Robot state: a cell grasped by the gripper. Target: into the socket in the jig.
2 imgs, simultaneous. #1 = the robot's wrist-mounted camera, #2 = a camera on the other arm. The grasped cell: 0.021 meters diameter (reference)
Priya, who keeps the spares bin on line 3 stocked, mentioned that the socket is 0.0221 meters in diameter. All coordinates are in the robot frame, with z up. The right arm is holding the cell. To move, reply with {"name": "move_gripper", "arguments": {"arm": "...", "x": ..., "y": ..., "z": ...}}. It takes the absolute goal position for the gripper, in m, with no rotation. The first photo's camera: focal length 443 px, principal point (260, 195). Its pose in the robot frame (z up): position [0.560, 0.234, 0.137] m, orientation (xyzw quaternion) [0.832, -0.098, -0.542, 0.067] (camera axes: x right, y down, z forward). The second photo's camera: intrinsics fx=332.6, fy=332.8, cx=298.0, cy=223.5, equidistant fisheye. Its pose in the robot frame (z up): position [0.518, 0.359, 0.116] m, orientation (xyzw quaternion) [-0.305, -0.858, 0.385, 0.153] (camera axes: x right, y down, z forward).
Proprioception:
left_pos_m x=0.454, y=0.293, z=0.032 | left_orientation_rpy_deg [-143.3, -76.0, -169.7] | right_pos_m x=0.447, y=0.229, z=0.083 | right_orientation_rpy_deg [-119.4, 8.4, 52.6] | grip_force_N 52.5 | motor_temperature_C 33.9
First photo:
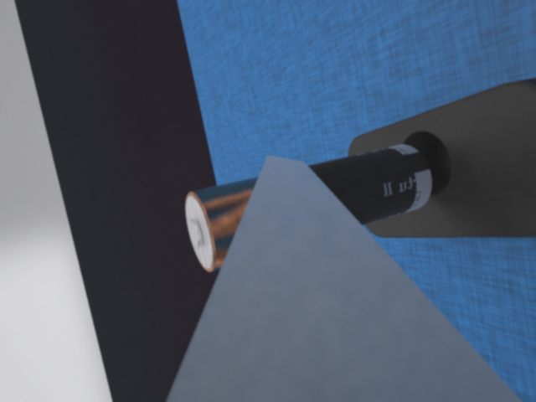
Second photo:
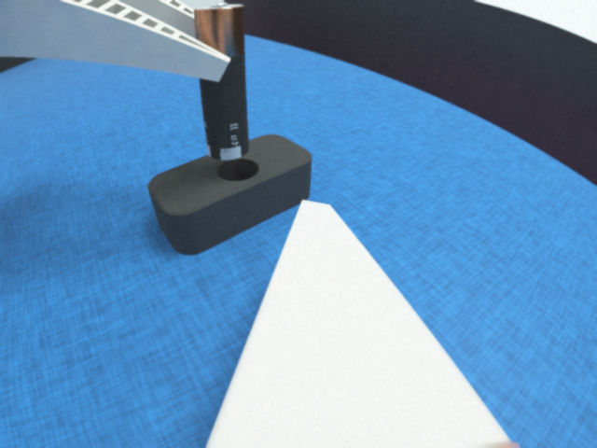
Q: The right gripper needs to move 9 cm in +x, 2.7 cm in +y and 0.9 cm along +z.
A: {"name": "move_gripper", "arguments": {"arm": "right", "x": 0.537, "y": 0.256, "z": 0.092}}
